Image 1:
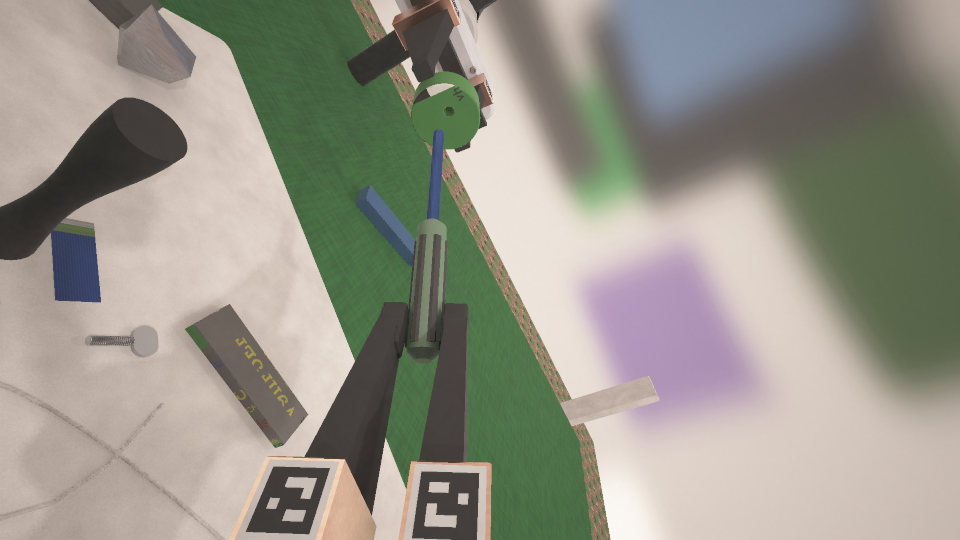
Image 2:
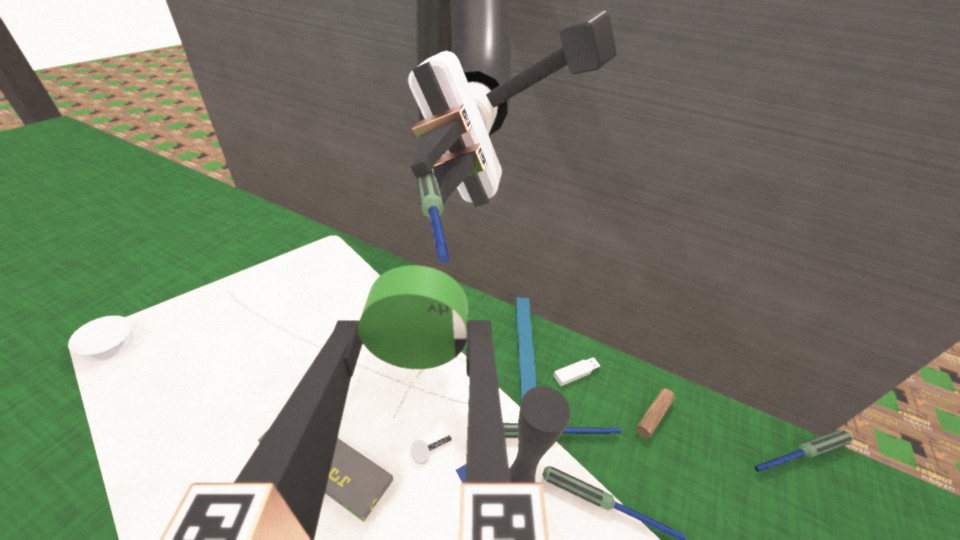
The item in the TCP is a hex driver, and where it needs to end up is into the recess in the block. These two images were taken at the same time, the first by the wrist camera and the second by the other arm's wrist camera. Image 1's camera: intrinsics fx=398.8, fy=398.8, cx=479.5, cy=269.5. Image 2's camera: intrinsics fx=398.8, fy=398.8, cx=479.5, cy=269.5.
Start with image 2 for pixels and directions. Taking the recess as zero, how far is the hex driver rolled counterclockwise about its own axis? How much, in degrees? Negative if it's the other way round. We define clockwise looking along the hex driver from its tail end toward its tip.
-2
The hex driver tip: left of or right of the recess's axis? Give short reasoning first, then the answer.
Tip at (443, 258), recess at (425, 297)
Gap along the axis ≈ 28.1 mm
Pushed straight in, it lands at (438, 302)
Its miss has a component of 13.2 px right
Scale that way ≈ 2.66 px/mm
Offset = 13.2 / 2.66 = 5.0 mm
Answer: Right
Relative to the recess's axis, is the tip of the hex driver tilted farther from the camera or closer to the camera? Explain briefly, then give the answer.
Tip at (443, 258)
50 mm back along its center line: (434, 213)
If it were straight, that would be at (450, 204)
The difference has a component of 11.1 px farther from the camera
At about 1.64 px/mm, that's 11.1 / 1.64 = 6.8 mm
Its tail end leans asin(6.8 / 50) = 8° that way, so its tip points closer to the camera
Answer: Closer
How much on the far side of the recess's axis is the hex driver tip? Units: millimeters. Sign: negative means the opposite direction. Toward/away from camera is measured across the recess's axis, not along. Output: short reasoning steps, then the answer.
Image 2: tip at (443, 258), recess at (425, 297)
Image 1: tip at (438, 132), recess at (448, 112)
Let g be the gap along the axis, d the offset away from image 2's camera, and s the offset to the right in image 2
s ≈ 5.0 mm
In image 2 it looks 17.8 mm out along the axis: 0.67 g - 0.74 d + 0.02 s = 17.8
In image 1 it looks 9.7 mm out along the axis: 0.44 g + 0.57 d - 0.69 s = 9.7
Solving: g = 28.0 mm, d = 1.4 mm
Answer: 1.4
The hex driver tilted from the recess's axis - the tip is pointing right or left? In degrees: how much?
9° right
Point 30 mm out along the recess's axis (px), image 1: (447, 141)
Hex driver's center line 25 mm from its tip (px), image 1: (436, 170)
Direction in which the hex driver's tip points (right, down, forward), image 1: [0.00, -0.86, 0.50]
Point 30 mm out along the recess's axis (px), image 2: (433, 251)
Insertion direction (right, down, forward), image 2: [0.00, 0.61, -0.79]
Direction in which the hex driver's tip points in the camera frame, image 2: [0.18, 0.51, -0.84]
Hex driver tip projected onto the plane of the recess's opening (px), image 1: (441, 106)
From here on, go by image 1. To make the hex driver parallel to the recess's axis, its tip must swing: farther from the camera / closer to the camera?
Farther
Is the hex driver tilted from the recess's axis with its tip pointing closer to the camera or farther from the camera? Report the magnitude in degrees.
12° closer
